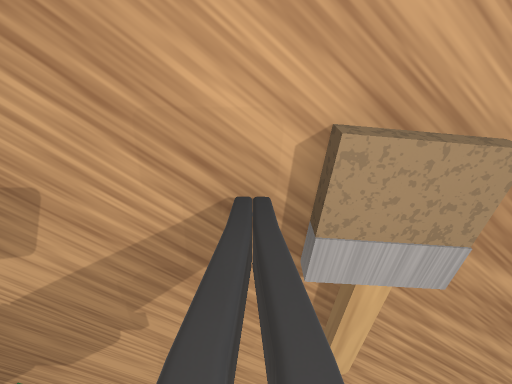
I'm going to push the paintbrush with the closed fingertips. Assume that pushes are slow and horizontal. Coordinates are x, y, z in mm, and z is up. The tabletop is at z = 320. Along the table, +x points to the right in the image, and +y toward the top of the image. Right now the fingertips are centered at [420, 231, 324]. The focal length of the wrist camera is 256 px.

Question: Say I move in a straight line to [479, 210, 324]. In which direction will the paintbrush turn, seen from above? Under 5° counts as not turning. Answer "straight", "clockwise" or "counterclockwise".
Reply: straight

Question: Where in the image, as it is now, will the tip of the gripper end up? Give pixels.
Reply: [373, 254]
